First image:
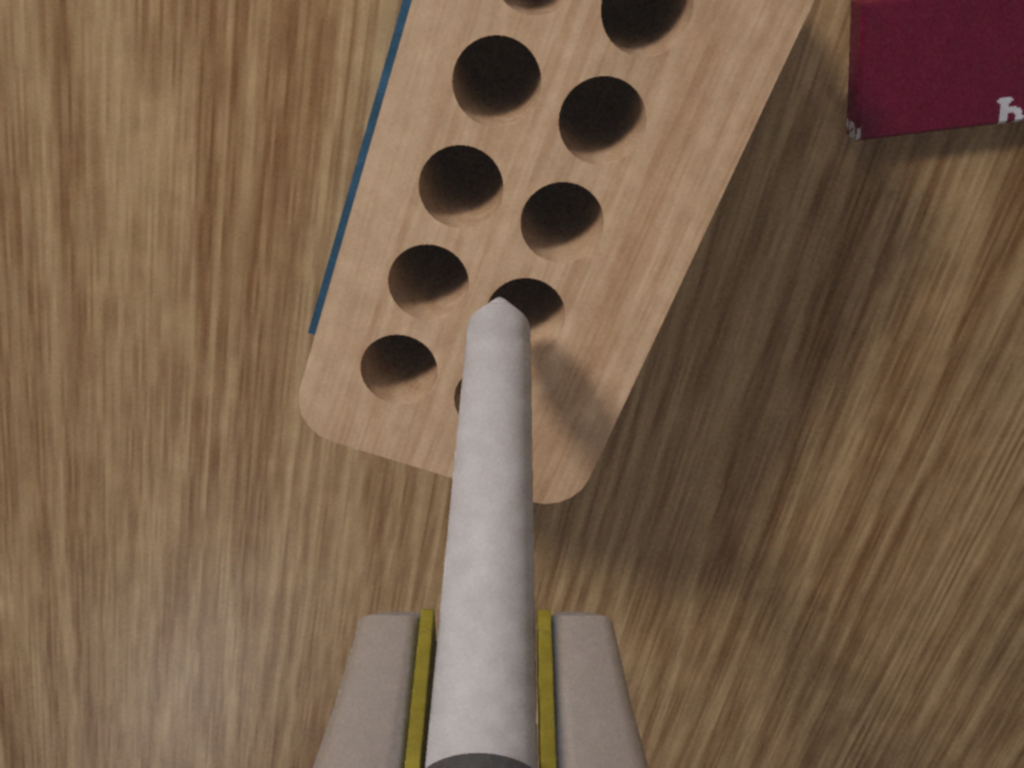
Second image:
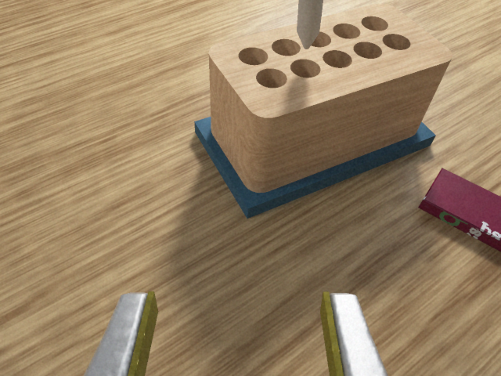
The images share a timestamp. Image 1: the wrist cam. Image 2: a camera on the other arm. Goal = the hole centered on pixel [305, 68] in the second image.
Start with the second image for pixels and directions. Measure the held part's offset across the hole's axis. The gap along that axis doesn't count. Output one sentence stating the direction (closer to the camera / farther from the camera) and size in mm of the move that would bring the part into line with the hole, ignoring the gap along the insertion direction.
Move it 5.6 mm closer to the camera.
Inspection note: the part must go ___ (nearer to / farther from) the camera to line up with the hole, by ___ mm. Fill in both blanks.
Nearer to, 5.6 mm
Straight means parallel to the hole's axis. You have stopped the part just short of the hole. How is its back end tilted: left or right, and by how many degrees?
Left, 3°
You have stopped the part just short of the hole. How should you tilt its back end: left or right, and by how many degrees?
Right, 3°
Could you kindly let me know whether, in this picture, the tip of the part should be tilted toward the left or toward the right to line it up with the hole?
The tip should be tilted toward the left.
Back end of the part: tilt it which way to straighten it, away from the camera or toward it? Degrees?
Away from the camera, 5°
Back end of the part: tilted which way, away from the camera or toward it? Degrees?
Toward the camera, 5°
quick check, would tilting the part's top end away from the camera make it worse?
no
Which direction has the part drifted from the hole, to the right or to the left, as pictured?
It has drifted to the left.
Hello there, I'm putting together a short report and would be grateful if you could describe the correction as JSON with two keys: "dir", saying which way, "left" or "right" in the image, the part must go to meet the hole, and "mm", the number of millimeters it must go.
{"dir": "right", "mm": 0.9}
